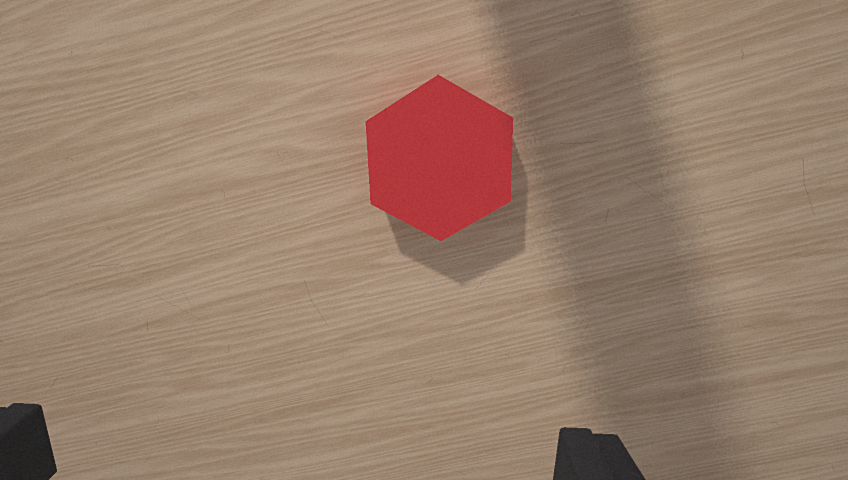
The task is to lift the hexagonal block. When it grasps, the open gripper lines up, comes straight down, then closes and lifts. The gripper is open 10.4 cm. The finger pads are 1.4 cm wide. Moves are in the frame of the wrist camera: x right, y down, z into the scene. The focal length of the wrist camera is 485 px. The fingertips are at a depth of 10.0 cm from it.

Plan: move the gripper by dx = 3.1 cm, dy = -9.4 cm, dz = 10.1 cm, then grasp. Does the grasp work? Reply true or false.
true
